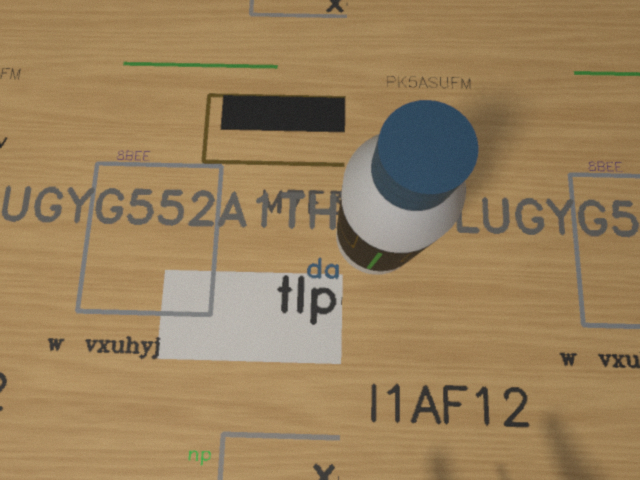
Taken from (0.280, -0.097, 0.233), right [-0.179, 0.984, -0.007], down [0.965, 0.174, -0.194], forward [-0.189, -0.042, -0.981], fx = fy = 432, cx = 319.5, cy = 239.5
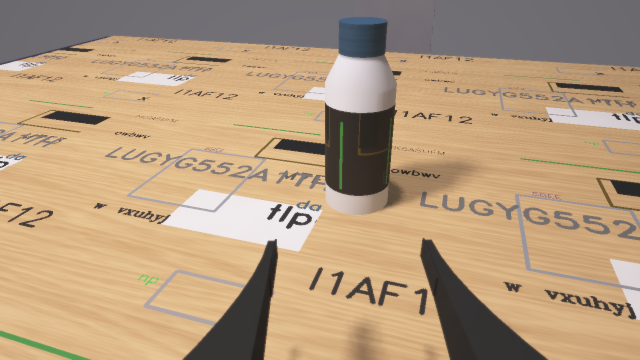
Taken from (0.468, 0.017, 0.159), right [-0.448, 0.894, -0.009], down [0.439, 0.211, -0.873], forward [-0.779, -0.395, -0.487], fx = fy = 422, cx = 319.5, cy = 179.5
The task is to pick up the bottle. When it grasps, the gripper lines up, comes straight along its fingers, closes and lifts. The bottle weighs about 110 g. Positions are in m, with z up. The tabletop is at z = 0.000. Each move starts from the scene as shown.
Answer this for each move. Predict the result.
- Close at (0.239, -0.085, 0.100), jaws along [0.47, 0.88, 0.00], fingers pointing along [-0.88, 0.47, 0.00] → A finger catches its edge, and pushes it aside.
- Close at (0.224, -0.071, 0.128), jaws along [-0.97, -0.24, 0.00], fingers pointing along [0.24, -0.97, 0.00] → The fingers miss it, and close on air.
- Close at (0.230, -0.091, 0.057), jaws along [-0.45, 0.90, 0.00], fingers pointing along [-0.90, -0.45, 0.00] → A finger hits the bottle on the way in.
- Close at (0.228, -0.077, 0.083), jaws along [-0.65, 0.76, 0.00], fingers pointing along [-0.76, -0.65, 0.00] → It's held firmly, and lifts cleanly.
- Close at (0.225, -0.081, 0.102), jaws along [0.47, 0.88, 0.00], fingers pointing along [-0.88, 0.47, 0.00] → It's held firmly, and lifts cleanly.
